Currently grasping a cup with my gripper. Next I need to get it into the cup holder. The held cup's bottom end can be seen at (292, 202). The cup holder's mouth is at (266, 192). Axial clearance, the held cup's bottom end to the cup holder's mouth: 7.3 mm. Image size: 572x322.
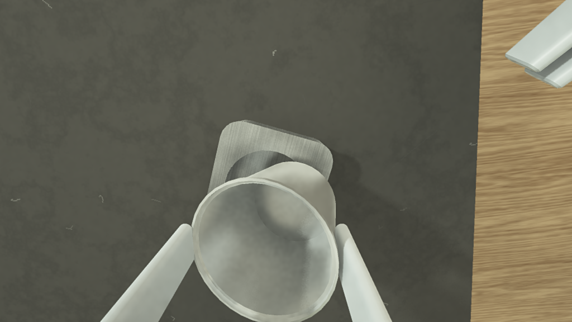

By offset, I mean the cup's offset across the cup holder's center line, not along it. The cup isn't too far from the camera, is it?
Yes, it is.
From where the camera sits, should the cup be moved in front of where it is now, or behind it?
in front
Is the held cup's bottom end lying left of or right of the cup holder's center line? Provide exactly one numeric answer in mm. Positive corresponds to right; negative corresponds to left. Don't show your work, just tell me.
17.6
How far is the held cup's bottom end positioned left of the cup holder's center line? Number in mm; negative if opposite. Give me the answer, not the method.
-17.6
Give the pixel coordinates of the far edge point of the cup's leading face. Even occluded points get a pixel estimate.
(289, 240)
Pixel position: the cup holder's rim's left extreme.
(223, 188)
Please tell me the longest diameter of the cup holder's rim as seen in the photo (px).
85
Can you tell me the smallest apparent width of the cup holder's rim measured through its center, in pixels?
80
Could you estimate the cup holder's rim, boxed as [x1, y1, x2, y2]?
[223, 150, 308, 231]
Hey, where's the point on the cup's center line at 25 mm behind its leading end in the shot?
(281, 220)
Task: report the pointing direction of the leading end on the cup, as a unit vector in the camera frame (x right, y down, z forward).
[0.27, -0.17, 0.95]
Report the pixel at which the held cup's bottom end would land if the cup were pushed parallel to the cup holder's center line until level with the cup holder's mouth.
(292, 198)
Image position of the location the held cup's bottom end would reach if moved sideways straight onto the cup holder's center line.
(265, 196)
